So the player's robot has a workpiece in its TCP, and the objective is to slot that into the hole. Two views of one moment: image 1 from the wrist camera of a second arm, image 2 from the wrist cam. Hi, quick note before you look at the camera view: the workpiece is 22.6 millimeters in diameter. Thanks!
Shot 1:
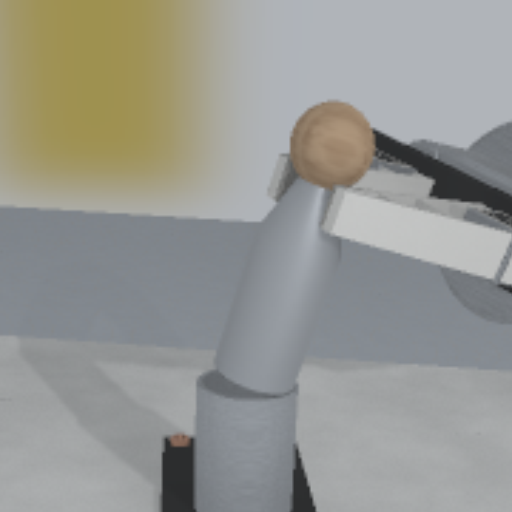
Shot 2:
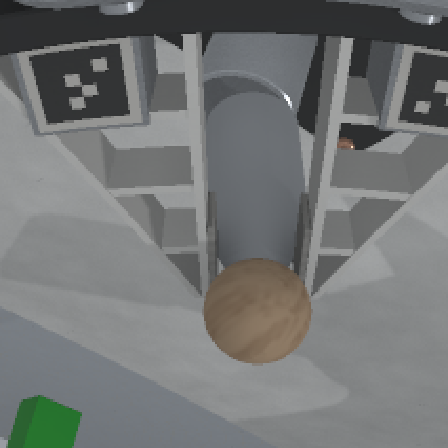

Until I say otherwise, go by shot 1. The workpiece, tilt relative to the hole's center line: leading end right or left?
left
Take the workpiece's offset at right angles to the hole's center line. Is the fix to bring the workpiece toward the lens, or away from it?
Away from the lens, 4.2 mm.
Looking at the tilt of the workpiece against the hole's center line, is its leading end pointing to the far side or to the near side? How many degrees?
far side, 3.4°
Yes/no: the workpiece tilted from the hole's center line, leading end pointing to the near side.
no
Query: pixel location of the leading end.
(253, 374)
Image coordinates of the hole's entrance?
(247, 381)
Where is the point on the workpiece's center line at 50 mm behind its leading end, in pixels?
(316, 193)
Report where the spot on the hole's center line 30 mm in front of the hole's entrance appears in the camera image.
(250, 272)
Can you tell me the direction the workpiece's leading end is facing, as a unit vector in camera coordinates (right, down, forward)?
[-0.31, 0.84, 0.45]
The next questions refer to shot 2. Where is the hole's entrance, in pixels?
(238, 111)
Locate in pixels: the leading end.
(252, 127)
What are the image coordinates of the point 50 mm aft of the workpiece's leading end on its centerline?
(256, 267)
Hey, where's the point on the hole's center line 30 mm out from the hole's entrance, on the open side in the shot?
(209, 195)
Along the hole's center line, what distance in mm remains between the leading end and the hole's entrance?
3.7 mm
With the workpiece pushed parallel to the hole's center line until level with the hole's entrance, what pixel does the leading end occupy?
(255, 118)
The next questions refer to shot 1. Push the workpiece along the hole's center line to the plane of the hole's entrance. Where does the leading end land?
(253, 387)
